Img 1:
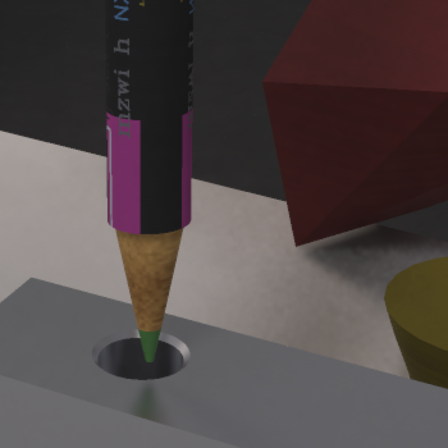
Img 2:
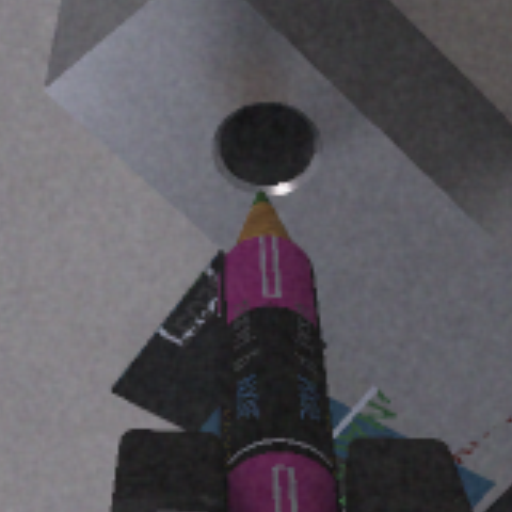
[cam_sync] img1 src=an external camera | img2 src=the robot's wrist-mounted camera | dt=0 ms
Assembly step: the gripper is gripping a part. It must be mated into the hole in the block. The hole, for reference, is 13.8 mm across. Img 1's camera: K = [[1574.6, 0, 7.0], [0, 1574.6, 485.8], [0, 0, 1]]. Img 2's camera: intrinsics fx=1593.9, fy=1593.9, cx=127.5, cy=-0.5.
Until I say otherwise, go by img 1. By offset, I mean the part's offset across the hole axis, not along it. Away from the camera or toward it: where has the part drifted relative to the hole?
Toward it
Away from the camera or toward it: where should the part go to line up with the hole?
Away from it
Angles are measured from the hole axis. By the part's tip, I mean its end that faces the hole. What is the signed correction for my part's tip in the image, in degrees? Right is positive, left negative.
-2°
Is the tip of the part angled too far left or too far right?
Too far right
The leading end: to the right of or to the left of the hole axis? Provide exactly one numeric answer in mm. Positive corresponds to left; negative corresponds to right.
-1.4
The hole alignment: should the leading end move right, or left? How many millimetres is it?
1.4 mm left
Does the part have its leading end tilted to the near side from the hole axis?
Yes
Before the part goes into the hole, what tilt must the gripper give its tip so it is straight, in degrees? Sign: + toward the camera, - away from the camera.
-6°
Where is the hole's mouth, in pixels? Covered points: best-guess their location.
x=140, y=354
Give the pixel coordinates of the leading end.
x=149, y=360
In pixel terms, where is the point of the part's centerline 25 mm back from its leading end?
x=149, y=208
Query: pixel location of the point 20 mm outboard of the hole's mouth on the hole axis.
x=144, y=241
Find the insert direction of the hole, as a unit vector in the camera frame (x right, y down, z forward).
[0.02, 0.81, 0.58]
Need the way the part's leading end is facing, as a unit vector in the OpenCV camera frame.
[0.05, 0.87, 0.49]
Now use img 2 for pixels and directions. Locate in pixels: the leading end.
x=261, y=194
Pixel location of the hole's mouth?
x=267, y=149
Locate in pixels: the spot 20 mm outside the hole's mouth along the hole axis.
x=271, y=230
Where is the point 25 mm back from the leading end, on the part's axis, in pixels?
x=266, y=285
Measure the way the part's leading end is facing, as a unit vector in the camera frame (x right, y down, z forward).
[0.05, -0.35, 0.94]
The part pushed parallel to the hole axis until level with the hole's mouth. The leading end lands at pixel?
x=260, y=185
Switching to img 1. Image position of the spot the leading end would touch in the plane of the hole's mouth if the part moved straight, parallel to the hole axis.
x=149, y=373
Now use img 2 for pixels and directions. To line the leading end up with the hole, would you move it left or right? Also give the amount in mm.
1.2 mm right
